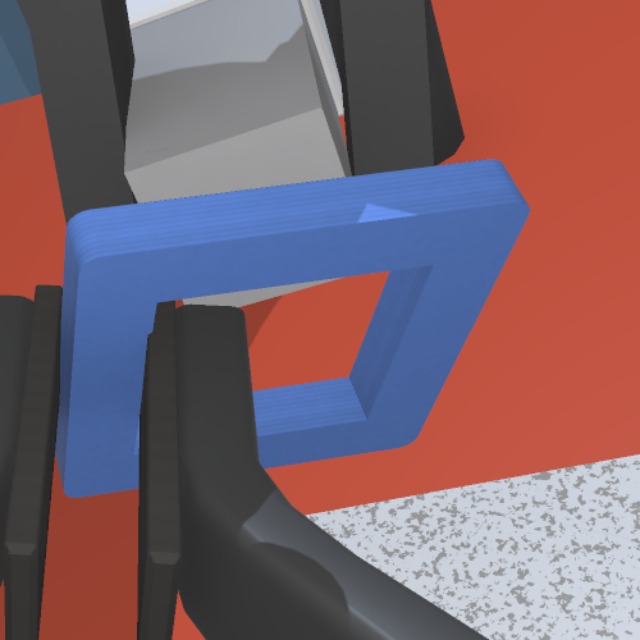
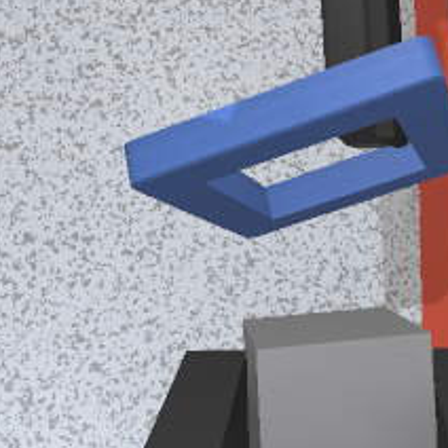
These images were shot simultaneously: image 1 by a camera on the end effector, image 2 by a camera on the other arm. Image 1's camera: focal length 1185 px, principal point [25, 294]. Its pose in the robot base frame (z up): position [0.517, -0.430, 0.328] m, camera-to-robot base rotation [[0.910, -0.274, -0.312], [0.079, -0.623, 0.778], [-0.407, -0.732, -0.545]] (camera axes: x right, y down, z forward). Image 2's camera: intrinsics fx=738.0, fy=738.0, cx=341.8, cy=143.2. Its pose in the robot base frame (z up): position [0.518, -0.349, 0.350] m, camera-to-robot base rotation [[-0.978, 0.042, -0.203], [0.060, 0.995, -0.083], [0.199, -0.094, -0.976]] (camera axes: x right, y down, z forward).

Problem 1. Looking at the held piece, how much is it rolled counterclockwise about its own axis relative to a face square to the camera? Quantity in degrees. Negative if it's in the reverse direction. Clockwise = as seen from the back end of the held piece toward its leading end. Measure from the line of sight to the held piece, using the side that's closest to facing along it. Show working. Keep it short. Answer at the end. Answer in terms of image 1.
Across its leading end, its midline runs from [58, 349] to [444, 295]
Square to the camera, that would run from [69, 388] to [452, 250]
So it's rolled about 21° clockwise
So: -21

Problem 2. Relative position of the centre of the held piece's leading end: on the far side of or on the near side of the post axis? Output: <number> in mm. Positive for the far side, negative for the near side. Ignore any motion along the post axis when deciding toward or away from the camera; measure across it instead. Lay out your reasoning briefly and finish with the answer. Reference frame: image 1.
Image 1: leading end at [255, 321], post at [252, 221]
Image 2: leading end at [325, 175], post at [328, 325]
Let g be the gap along the axis, d the offset away from image 1's camera, and s the offset to the right in image 1
s ≈ -0.7 mm
In image 1 it looks 8.3 mm out along the axis: 0.56 g + 0.83 d = 8.3
In image 2 it looks 17.2 mm out along the axis: 0.98 g + 0.18 d + 0.01 s = 17.2
Solving: g = 17.9 mm, d = -2.1 mm
So: -2.1

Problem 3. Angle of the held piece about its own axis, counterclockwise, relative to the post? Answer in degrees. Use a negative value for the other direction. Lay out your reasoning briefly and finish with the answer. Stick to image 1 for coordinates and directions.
Across its leading end, its midline runs from [58, 349] to [444, 295]
Matched to the post, that would run from [72, 393] to [451, 244]
So it's rolled about 24° clockwise
So: -24

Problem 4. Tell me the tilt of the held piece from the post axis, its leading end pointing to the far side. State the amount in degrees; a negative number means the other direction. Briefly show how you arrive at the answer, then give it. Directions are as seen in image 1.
Leading end at [255, 321]
10 mm back along its center line: [293, 421]
If it were straight, that would be at [263, 402]
The difference has a component of 27.2 px to the far side
At about 9.5 px/mm, that's 27.2 / 9.5 = 2.9 mm
Its back end leans asin(2.9 / 10) = 17° that way, so its leading end points to the near side
So: -17

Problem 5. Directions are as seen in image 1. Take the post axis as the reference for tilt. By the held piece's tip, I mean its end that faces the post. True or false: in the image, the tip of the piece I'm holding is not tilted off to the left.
False

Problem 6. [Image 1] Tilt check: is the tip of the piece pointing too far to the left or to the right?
left

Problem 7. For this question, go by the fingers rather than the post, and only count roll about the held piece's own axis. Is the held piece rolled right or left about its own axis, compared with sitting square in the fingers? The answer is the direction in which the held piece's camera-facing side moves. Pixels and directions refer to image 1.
Right
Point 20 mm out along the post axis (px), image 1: [267, 354]
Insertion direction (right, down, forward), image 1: [0.09, -0.60, 0.79]
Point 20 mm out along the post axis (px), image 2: [320, 157]
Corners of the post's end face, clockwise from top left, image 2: [242, 319], [384, 306], [430, 332], [256, 349]
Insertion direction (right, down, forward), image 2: [0.05, 1.00, -0.06]
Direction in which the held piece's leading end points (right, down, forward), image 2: [0.26, 0.90, -0.34]
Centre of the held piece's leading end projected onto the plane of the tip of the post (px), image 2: [334, 328]
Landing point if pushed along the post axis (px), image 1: [243, 205]

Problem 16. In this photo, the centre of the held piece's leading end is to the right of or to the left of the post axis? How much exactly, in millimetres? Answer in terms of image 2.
Right, 0.6 mm
